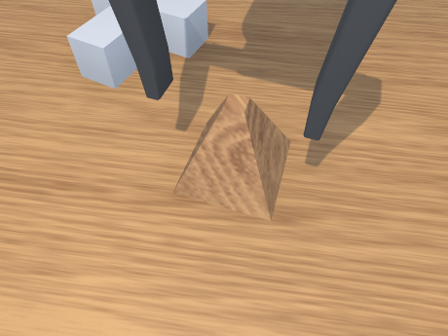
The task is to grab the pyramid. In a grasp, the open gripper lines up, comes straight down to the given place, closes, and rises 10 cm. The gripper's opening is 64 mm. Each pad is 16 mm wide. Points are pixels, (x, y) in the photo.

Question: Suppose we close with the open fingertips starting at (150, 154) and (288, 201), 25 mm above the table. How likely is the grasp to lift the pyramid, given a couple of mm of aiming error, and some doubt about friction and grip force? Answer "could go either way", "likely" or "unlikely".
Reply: unlikely
